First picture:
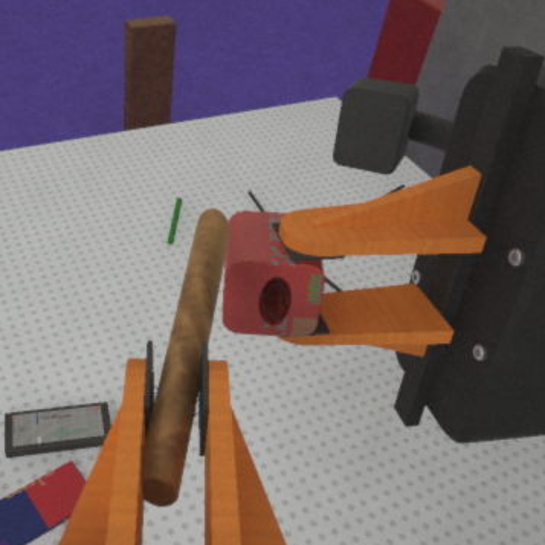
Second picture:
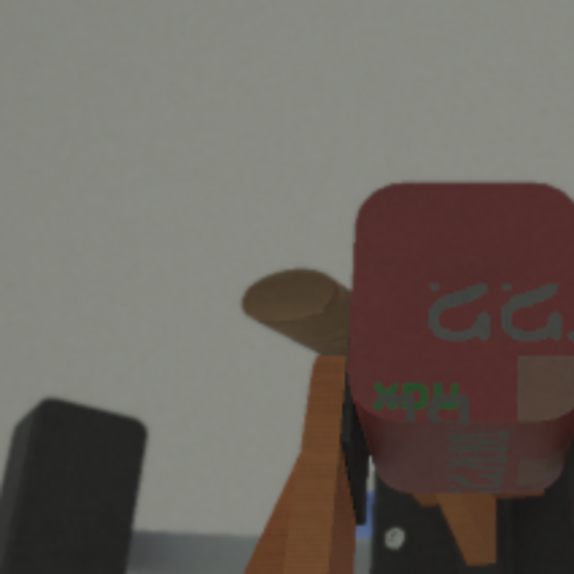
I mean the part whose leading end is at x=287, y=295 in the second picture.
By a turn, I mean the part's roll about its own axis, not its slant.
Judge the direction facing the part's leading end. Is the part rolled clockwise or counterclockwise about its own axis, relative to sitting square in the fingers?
clockwise
